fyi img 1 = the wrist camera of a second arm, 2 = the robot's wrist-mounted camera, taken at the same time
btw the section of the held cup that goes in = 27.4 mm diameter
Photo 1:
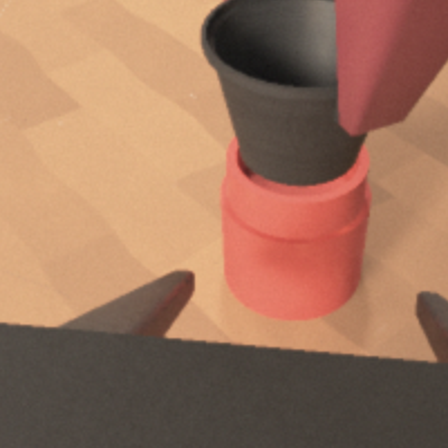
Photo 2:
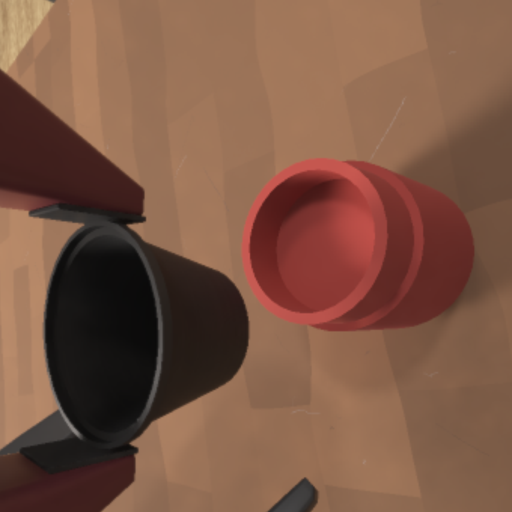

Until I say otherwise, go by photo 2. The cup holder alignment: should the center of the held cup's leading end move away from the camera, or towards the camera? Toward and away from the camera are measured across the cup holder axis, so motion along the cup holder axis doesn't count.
Towards

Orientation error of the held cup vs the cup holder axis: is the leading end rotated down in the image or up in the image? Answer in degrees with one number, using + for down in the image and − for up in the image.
0

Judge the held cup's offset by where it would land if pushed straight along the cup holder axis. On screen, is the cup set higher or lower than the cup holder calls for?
lower

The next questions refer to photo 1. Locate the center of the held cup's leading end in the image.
(299, 148)

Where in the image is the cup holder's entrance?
(297, 156)

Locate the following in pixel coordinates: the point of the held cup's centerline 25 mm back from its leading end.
(304, 50)

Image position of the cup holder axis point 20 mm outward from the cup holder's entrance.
(300, 92)

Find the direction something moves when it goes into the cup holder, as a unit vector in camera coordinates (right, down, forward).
[-0.03, 0.69, 0.72]

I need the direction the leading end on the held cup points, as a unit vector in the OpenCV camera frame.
[-0.04, 0.69, 0.72]

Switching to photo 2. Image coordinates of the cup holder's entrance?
(304, 241)

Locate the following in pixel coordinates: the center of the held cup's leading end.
(202, 327)

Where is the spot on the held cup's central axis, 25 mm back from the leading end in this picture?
(110, 331)

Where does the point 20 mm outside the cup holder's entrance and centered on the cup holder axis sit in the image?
(249, 232)

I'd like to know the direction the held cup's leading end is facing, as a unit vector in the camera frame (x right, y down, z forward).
[0.77, 0.03, 0.64]

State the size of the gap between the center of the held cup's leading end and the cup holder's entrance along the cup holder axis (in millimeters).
20.8 mm

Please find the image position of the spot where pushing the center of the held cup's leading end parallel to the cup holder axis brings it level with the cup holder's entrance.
(261, 326)

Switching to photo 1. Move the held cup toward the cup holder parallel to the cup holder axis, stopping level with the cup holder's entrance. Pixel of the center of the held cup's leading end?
(295, 215)

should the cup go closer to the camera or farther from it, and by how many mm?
farther from the camera, 24.1 mm

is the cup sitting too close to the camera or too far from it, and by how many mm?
too close to the camera, 24.1 mm

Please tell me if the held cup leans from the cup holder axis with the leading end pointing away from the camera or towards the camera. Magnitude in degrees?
0°
